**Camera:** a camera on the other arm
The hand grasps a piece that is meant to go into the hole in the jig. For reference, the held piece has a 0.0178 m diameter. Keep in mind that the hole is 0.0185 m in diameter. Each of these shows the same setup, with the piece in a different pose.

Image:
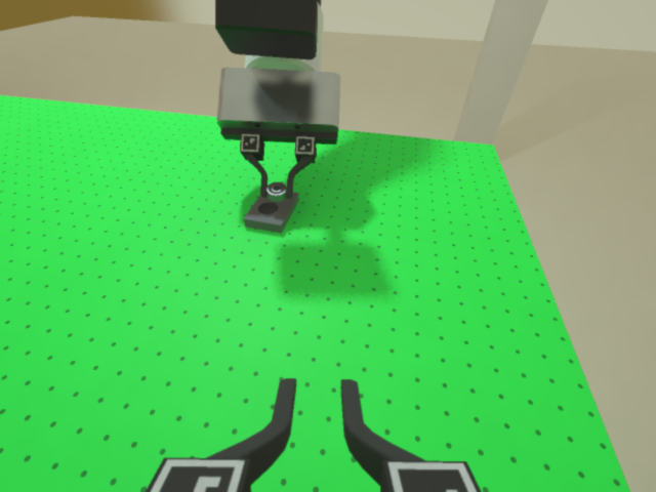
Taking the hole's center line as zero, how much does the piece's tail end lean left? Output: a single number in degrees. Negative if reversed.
1

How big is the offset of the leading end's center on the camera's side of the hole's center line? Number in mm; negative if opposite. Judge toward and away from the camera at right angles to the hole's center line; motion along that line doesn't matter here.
-1.7

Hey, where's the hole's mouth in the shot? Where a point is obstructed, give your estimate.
[268, 208]

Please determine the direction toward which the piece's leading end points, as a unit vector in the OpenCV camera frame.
[-0.03, 0.61, 0.79]

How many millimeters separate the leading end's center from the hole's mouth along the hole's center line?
12.4 mm

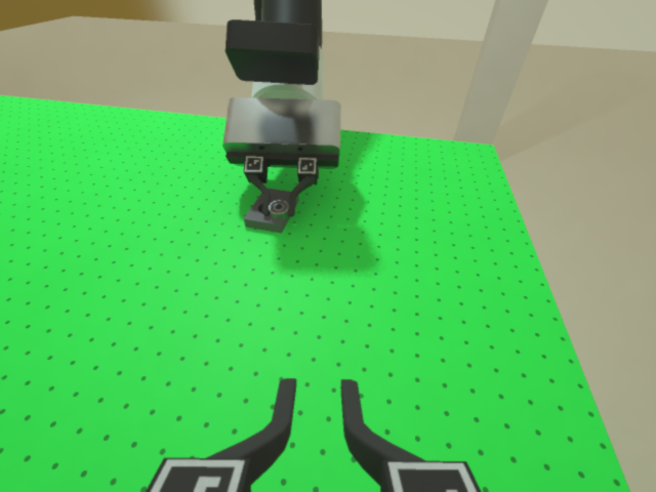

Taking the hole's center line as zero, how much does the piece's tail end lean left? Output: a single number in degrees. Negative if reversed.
2

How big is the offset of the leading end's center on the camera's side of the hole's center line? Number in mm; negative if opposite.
10.7

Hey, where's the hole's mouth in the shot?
[268, 208]

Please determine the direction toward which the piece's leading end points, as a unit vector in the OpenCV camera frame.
[0.00, 0.63, 0.77]

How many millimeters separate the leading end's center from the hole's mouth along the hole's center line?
1.3 mm

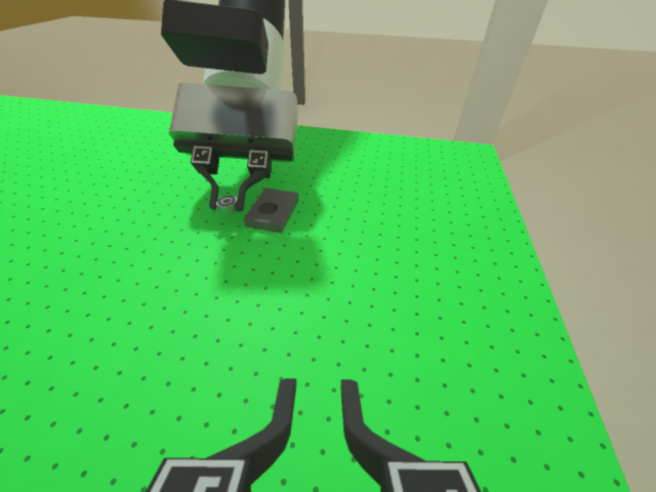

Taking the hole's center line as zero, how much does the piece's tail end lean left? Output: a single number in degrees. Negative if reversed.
5

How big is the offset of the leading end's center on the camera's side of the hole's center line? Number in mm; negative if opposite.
3.5

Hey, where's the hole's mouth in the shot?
[268, 208]

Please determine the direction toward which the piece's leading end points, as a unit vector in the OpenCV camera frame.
[0.07, 0.74, 0.67]

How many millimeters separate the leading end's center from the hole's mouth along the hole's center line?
8.8 mm

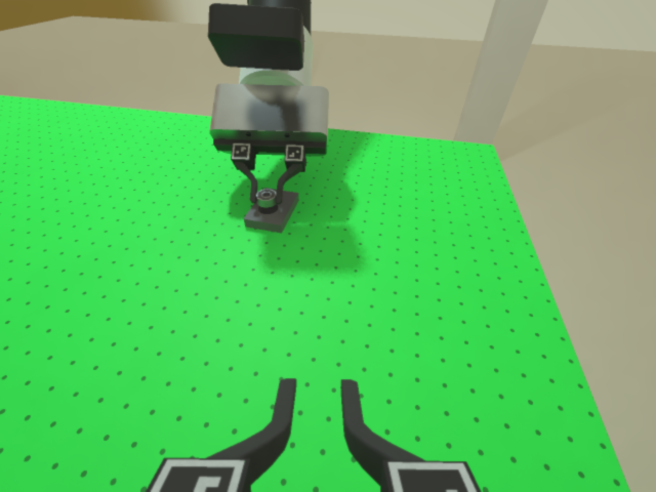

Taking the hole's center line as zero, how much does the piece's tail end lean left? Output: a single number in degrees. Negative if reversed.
0

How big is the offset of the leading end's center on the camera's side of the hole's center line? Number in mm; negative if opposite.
0.0

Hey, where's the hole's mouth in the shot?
[268, 208]

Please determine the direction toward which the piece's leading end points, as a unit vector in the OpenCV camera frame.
[-0.02, 0.73, 0.69]

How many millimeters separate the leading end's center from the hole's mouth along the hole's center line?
7.3 mm

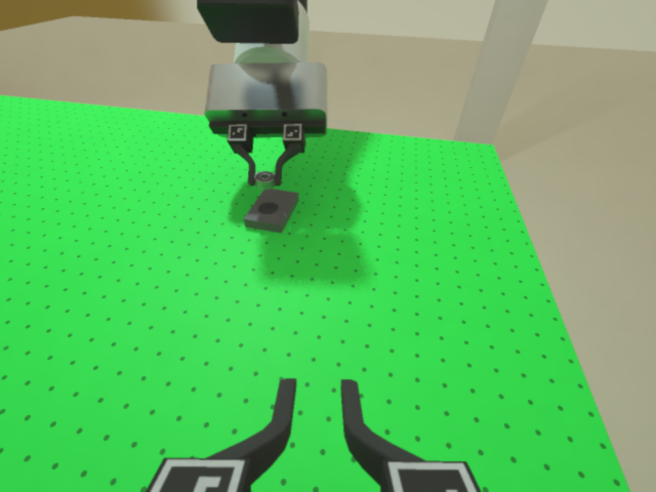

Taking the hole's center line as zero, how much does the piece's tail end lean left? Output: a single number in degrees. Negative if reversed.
-4

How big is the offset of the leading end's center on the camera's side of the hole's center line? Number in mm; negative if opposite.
-1.9

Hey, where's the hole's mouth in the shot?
[268, 208]

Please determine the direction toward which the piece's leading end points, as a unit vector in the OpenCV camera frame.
[-0.08, 0.72, 0.69]

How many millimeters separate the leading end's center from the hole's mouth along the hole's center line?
24.5 mm

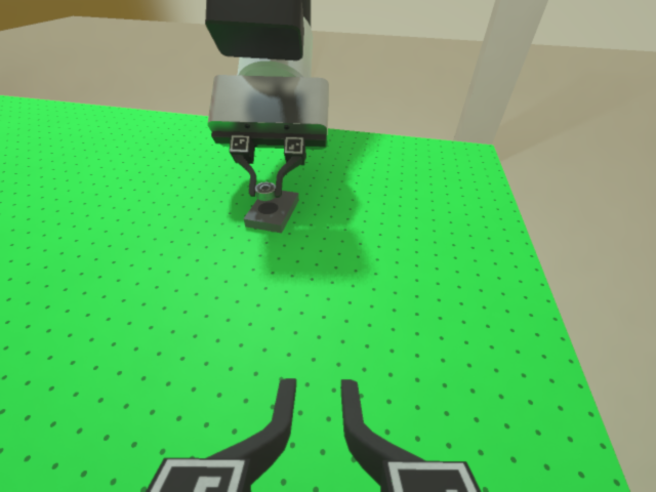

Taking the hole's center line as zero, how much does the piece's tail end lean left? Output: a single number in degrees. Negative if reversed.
0

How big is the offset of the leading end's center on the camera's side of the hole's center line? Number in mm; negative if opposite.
0.1

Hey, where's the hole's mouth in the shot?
[268, 208]

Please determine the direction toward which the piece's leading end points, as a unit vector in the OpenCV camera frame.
[-0.02, 0.73, 0.69]

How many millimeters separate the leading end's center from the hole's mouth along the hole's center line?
14.5 mm

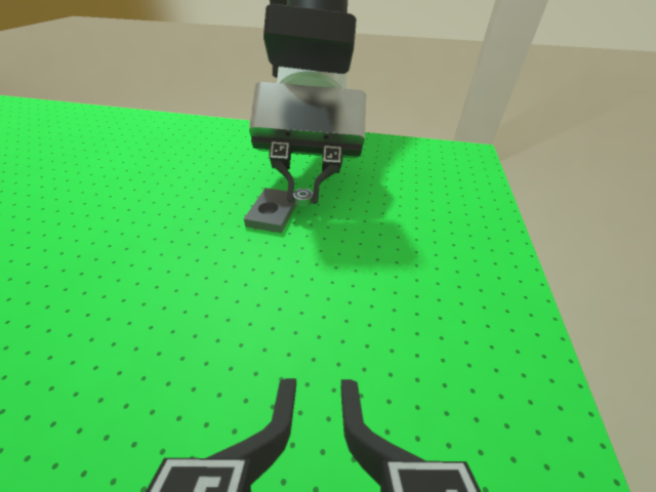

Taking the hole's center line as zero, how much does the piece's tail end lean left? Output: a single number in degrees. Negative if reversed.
0

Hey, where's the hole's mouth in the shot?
[268, 208]

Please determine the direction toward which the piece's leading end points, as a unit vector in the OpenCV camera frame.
[-0.02, 0.73, 0.69]

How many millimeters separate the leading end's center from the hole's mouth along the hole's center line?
6.2 mm
